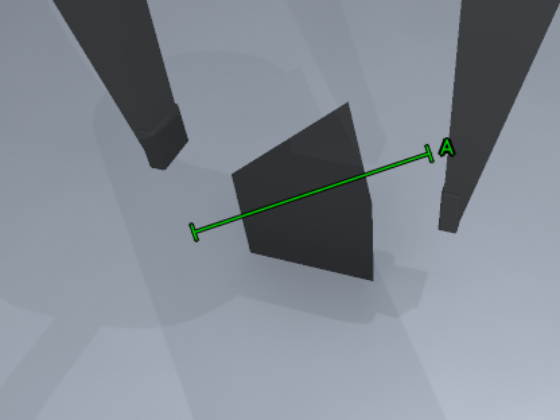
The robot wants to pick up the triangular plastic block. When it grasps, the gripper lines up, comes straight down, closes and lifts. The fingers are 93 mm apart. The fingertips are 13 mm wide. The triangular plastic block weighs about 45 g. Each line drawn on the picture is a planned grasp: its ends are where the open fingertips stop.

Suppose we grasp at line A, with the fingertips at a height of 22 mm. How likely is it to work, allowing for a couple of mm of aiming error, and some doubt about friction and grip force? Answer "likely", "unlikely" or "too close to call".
likely
